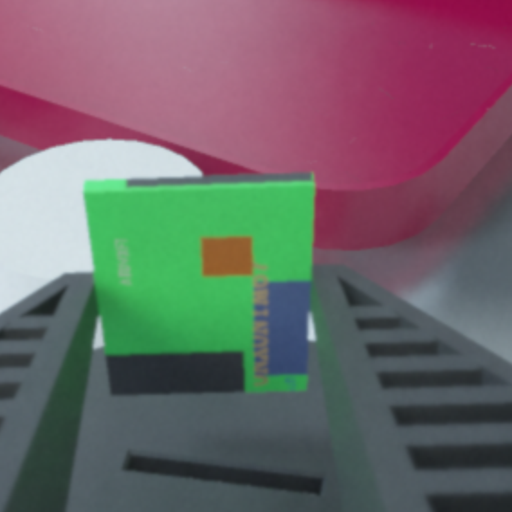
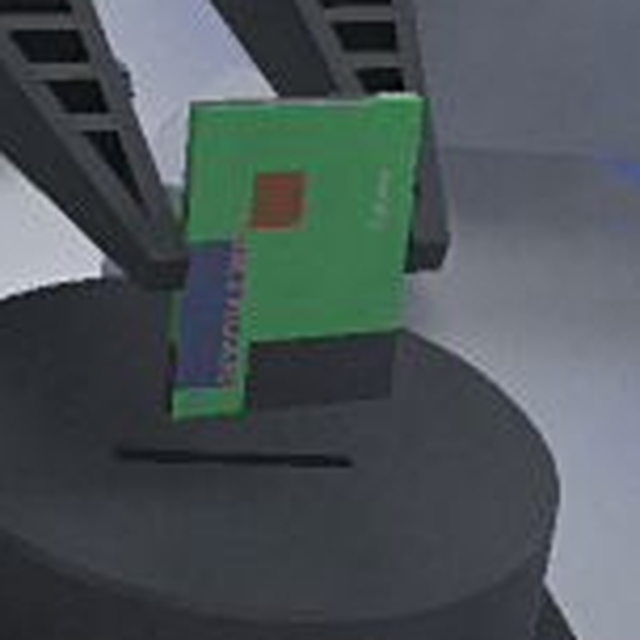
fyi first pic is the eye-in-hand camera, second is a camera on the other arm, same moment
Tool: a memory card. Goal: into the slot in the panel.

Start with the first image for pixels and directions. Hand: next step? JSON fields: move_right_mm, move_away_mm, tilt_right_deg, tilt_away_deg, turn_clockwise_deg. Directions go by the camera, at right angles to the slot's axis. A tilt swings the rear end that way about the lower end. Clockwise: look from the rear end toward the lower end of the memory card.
{"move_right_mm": 1.1, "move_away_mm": -5.8, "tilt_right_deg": -1, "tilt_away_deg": 3, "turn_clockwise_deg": 12}
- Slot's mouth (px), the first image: (223, 471)
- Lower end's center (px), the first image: (208, 387)
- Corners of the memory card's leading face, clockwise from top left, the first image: (111, 384), (305, 378), (306, 391), (110, 397)
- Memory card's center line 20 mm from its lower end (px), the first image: (202, 266)
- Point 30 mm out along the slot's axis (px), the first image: (210, 286)
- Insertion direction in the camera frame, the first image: [0.06, 0.78, 0.63]
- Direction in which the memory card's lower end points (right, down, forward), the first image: [0.04, 0.74, 0.67]
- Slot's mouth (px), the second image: (233, 455)
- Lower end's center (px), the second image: (278, 404)
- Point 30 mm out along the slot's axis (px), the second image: (270, 187)
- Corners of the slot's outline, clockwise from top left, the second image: (114, 444), (344, 452), (350, 465), (118, 458)
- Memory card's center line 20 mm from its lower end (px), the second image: (297, 216)
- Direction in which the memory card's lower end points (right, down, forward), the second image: [-0.07, 0.98, 0.21]
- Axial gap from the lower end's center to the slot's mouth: 9 mm
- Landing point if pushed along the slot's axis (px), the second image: (267, 483)
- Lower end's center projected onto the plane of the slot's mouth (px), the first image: (212, 437)
